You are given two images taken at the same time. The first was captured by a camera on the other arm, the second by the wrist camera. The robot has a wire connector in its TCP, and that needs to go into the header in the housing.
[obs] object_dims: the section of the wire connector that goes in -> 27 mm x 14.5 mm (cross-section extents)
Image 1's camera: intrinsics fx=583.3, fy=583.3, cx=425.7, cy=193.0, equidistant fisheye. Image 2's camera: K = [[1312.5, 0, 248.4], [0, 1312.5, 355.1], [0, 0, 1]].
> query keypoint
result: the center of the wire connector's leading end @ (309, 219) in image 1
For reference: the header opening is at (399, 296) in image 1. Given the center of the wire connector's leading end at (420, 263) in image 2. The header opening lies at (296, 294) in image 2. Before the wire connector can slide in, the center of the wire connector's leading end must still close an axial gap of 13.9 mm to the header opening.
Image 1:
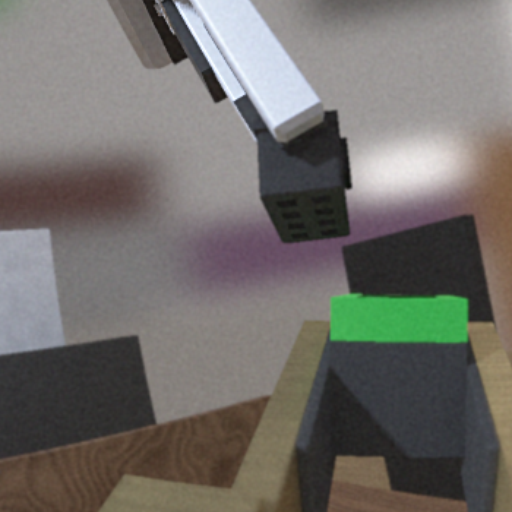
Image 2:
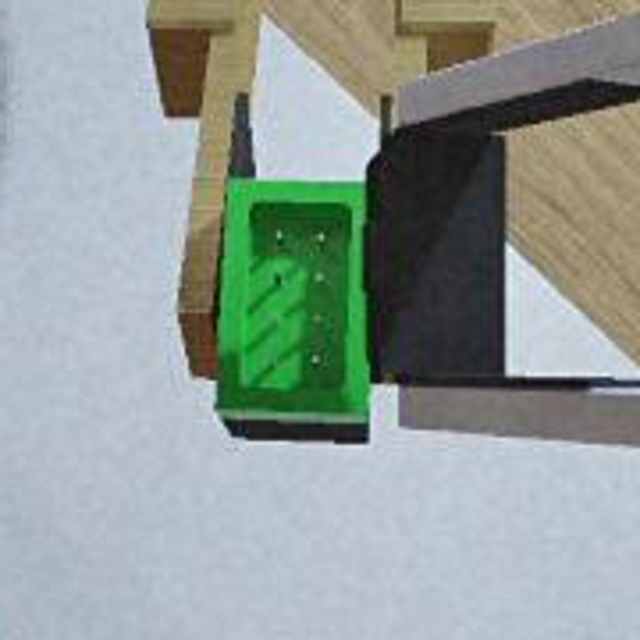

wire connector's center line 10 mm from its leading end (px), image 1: (305, 170)
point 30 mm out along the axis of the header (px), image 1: (401, 137)
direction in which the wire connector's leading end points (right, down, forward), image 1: [0.16, 0.92, -0.36]
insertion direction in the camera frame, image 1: [-0.01, 0.99, -0.16]
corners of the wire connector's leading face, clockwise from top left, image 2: (364, 157), (476, 158), (476, 367), (364, 367)
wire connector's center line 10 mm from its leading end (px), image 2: (436, 257)
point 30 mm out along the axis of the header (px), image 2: (281, 225)
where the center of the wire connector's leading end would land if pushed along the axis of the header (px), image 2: (417, 292)
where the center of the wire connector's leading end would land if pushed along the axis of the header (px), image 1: (307, 294)
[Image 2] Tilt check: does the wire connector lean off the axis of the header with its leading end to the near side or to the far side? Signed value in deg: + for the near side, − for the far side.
-13
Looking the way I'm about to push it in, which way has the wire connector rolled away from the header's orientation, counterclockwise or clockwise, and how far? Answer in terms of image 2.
Counterclockwise, 3°.
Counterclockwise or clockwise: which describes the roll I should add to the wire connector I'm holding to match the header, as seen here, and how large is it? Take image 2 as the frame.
Clockwise, 3°.
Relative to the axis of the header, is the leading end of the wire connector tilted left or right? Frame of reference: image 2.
left
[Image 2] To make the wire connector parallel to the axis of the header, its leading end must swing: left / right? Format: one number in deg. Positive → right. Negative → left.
8
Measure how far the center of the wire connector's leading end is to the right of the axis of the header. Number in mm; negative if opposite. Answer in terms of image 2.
17
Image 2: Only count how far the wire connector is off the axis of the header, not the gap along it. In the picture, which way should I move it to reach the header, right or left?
left
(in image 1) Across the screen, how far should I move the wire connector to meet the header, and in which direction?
17 mm to the right
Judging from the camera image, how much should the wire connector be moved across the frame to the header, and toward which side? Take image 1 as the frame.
17 mm toward the right
